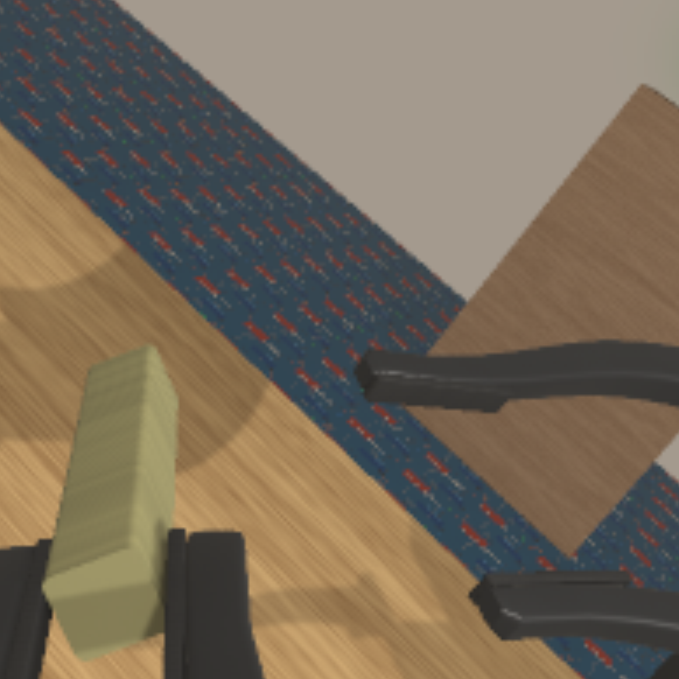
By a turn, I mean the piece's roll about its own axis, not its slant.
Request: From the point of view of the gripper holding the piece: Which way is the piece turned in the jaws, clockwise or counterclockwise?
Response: counterclockwise
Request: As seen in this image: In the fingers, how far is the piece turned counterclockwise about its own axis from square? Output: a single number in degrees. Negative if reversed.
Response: 18
